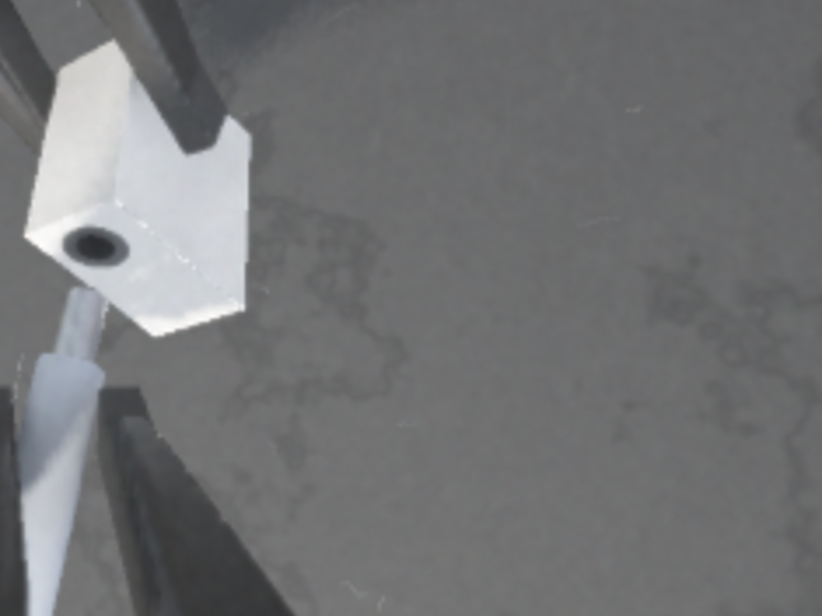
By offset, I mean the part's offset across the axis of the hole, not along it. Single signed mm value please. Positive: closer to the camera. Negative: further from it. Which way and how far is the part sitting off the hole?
-1.7
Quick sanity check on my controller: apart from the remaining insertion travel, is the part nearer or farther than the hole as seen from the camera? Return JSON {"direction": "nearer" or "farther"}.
{"direction": "farther"}
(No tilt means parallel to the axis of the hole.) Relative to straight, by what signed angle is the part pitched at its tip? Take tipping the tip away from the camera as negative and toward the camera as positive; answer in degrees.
+9°
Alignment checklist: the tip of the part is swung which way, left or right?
right
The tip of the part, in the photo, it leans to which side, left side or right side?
right
